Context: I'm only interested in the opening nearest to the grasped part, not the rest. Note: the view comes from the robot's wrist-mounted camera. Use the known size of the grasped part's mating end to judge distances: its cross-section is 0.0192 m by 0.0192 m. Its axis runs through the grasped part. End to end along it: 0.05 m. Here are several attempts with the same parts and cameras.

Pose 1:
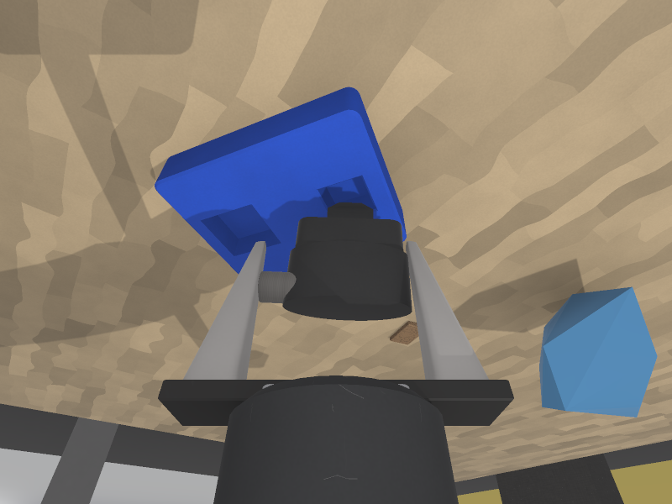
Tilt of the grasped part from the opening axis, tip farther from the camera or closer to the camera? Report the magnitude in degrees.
6° closer
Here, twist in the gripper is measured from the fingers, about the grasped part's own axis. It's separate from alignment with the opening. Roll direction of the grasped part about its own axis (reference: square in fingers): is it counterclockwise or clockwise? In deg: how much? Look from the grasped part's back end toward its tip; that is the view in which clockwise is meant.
0°
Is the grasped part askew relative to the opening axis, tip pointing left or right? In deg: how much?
2° right
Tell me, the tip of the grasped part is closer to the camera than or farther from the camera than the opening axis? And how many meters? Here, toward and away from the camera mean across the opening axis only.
0.0024 m farther

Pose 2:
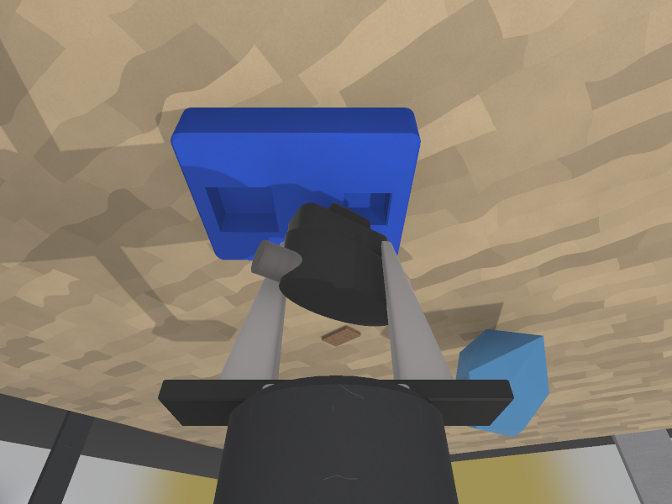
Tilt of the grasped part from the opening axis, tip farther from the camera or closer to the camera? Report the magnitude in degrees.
3° farther
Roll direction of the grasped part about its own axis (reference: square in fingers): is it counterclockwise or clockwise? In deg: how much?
32° clockwise
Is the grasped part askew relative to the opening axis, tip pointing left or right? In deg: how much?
0°

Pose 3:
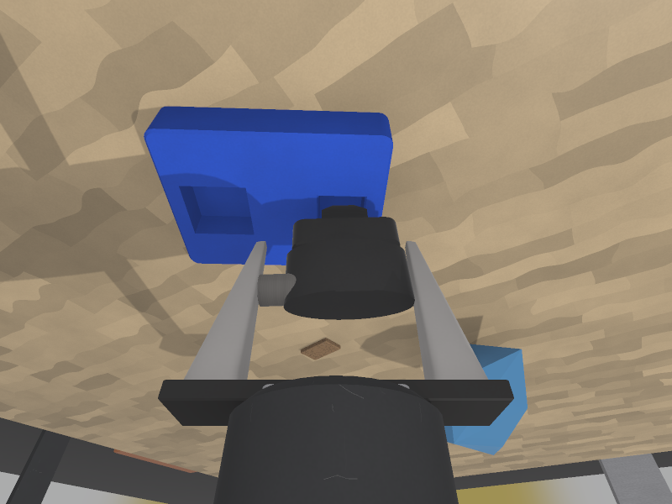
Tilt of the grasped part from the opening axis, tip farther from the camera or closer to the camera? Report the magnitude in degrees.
2° closer
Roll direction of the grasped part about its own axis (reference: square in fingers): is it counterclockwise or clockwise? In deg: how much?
0°
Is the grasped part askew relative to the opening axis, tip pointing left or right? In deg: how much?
2° left
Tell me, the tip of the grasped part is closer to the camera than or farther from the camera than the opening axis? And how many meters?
0.0019 m closer

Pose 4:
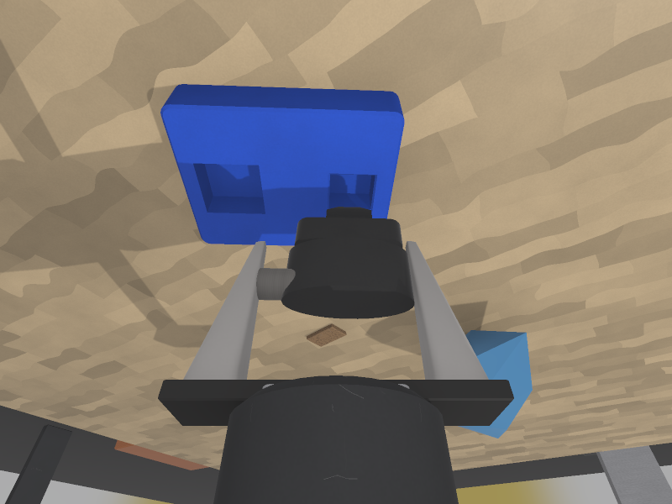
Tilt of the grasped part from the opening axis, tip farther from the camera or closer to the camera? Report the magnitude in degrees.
1° farther
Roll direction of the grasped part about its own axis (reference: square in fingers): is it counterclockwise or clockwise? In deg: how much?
0°
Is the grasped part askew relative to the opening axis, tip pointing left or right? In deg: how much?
2° right
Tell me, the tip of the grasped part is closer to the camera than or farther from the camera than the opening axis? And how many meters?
0.0039 m farther

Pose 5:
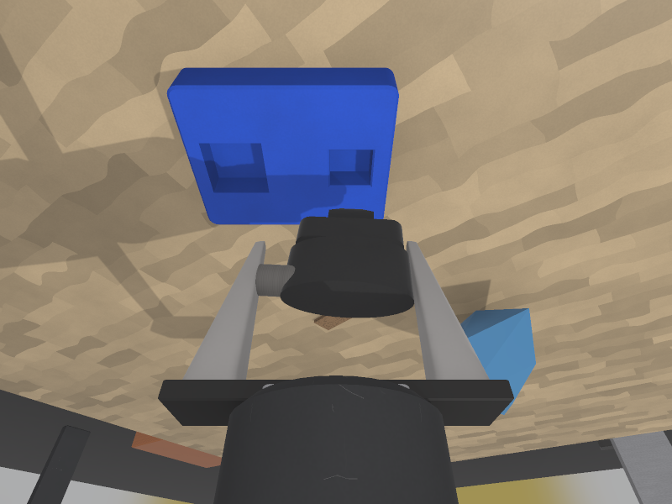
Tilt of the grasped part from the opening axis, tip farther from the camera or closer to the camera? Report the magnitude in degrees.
5° farther
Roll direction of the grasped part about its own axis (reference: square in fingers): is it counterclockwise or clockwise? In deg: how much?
0°
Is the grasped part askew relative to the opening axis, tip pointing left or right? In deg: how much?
3° right
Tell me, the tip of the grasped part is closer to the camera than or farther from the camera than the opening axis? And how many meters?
0.0089 m farther

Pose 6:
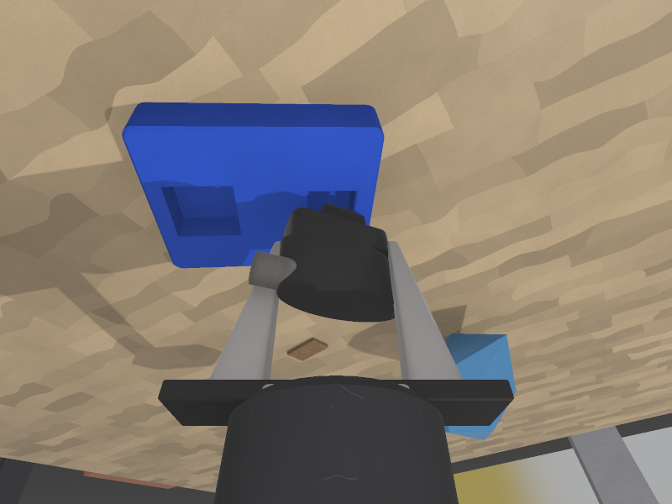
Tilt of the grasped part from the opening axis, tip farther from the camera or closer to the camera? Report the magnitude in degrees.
1° farther
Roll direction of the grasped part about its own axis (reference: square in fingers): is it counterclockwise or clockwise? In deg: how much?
23° clockwise
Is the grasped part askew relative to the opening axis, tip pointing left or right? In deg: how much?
2° right
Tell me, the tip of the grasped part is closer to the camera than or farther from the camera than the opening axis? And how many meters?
0.0024 m farther

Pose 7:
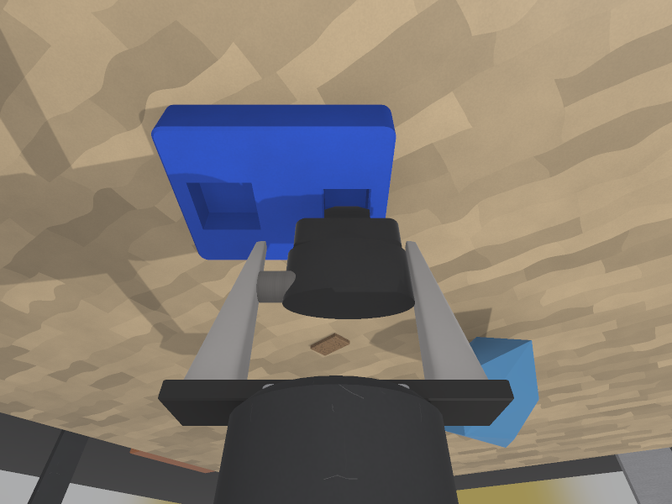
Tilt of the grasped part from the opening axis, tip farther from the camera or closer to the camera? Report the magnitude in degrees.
0°
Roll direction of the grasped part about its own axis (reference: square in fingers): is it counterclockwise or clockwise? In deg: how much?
0°
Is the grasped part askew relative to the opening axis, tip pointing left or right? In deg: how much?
0°
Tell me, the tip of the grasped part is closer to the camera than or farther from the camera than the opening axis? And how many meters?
0.0000 m

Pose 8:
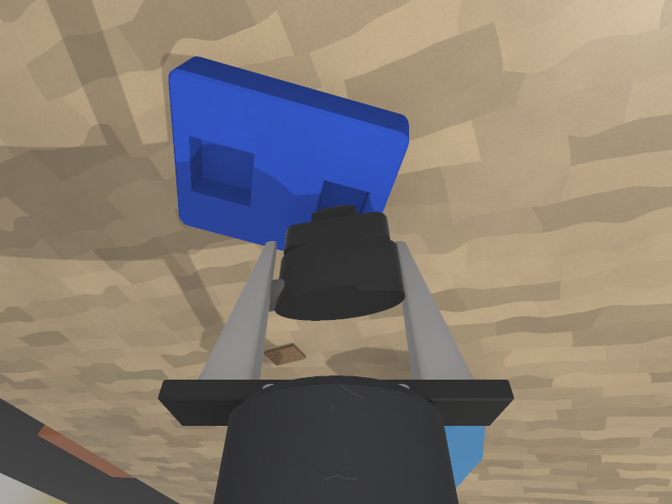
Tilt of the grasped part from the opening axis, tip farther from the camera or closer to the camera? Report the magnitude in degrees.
5° closer
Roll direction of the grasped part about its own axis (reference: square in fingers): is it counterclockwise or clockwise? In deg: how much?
12° counterclockwise
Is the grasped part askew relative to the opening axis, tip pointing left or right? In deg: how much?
9° left
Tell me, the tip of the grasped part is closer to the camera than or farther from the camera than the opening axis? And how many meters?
0.0031 m farther
